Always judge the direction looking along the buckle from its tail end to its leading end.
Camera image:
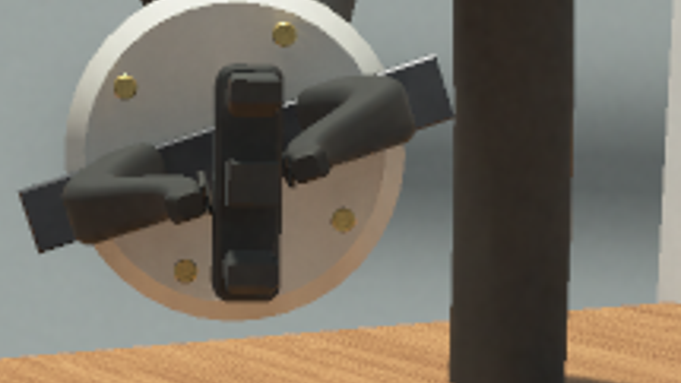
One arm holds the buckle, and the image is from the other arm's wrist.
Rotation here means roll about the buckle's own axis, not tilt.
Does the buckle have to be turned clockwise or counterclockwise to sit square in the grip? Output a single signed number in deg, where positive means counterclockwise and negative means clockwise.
-18.9
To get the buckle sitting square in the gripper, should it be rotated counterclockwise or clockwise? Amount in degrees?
clockwise, 18.9°
